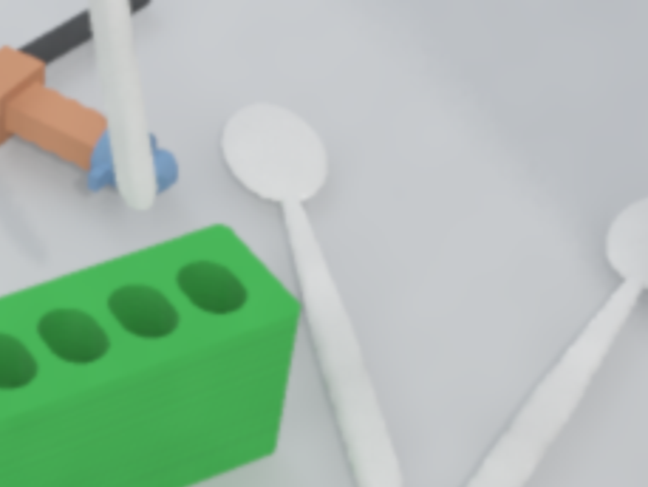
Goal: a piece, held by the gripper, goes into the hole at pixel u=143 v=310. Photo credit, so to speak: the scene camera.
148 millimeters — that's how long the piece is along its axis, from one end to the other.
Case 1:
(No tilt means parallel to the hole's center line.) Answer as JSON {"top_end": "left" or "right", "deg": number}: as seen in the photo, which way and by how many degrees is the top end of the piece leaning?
{"top_end": "left", "deg": 13.7}

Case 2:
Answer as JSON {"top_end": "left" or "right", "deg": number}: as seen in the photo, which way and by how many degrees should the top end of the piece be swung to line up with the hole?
{"top_end": "right", "deg": 13.7}

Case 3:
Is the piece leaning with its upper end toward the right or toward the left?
Its upper end is leaning toward the left.

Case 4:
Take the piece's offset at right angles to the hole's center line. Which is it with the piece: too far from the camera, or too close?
Too far from the camera, 14 mm.

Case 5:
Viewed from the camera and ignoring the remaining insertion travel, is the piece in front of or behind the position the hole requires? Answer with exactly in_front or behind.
behind

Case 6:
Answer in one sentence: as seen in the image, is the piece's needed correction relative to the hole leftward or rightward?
Its needed correction is rightward.

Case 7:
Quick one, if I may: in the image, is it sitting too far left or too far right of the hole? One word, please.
left

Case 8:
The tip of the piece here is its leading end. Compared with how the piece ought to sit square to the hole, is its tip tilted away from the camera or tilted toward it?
Toward it

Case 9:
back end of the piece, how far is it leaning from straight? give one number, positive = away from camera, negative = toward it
+16.9°

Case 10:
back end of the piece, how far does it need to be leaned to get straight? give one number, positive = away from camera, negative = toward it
-16.9°
